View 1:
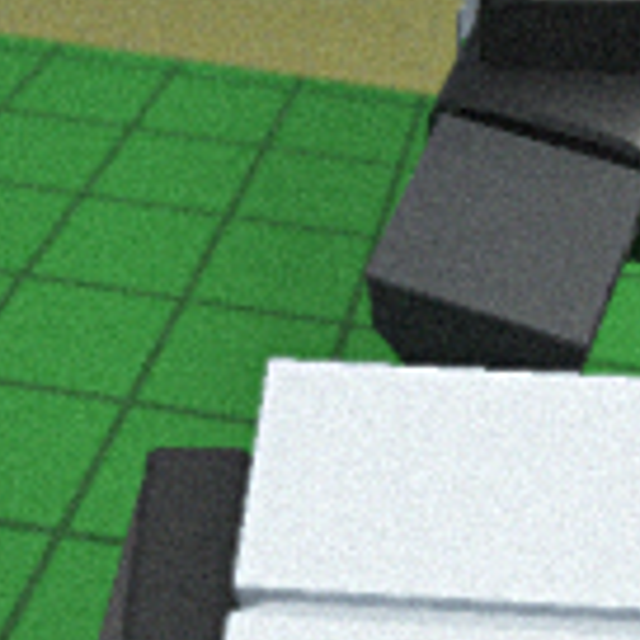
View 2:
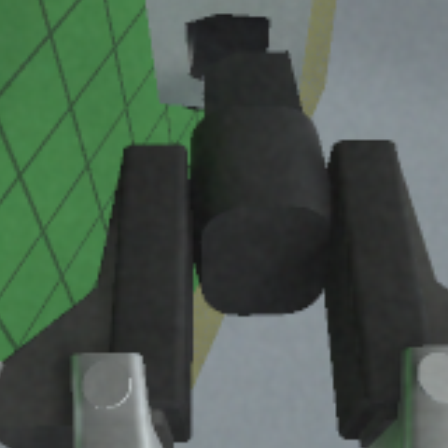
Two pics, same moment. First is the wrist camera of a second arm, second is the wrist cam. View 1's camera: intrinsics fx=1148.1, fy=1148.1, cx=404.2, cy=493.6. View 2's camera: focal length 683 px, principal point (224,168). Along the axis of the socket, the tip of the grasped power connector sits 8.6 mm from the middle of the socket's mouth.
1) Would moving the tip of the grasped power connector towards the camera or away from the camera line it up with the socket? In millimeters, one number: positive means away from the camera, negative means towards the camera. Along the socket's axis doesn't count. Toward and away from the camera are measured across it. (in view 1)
4

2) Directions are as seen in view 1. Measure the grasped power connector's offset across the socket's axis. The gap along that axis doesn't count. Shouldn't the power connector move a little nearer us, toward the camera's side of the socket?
No

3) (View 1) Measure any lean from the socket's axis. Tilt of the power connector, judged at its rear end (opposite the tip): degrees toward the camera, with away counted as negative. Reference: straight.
9°

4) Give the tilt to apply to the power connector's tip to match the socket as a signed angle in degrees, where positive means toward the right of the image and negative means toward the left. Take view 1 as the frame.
+19°

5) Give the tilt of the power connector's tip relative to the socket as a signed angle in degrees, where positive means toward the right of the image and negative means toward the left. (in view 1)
-19°
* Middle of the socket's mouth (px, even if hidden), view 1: (474,467)
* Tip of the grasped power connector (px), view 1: (471,352)
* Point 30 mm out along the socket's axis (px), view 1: (484,195)
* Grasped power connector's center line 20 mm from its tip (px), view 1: (553,161)
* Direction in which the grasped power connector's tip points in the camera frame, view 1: [-0.37, 0.86, -0.34]
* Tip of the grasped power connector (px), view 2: (244,100)
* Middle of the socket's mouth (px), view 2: (227,54)
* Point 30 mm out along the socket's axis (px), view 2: (202,215)
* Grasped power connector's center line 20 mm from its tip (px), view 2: (254,183)
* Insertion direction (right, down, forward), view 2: [0.12, -0.84, 0.53]
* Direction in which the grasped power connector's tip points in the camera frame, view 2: [-0.05, -0.64, 0.77]
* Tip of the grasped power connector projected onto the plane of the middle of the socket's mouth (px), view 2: (249,59)
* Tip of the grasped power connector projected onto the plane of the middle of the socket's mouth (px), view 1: (467,440)
